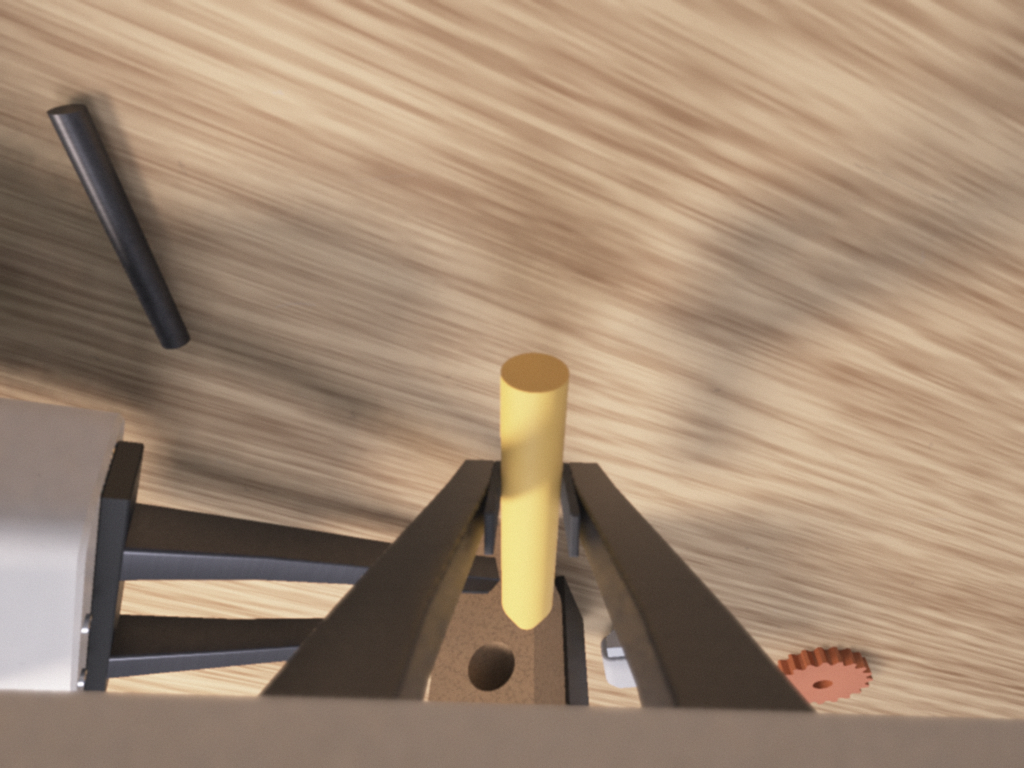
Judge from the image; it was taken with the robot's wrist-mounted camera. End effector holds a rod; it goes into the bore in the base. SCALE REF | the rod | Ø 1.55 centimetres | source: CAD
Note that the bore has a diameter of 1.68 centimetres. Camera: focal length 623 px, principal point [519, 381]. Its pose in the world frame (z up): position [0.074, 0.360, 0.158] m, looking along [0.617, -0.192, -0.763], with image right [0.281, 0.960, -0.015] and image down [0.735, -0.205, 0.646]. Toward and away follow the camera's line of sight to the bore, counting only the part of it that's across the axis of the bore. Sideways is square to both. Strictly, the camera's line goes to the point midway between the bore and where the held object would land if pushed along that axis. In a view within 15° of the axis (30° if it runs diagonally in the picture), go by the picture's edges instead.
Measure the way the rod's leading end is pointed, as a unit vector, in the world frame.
[0.95, -0.29, 0.06]

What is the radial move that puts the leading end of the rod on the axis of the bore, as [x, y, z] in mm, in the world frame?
[0.0, -18.5, 3.3]

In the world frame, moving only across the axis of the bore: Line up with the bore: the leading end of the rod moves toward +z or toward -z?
+z

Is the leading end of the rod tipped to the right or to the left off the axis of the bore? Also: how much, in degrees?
left, 16°

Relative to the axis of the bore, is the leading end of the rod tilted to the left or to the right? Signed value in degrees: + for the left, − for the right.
16

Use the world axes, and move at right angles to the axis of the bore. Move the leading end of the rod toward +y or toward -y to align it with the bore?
-y

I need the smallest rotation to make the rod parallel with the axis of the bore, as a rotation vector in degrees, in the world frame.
[0, 4, 17]
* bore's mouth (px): [491, 665]
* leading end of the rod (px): [526, 618]
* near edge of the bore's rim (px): [502, 686]
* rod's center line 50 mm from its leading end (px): [530, 510]
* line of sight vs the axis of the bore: 31°
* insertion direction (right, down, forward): [0.28, 0.73, 0.62]
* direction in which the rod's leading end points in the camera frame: [-0.01, 0.80, 0.60]
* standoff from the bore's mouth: 21.2 mm
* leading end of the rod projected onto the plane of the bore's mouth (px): [543, 649]
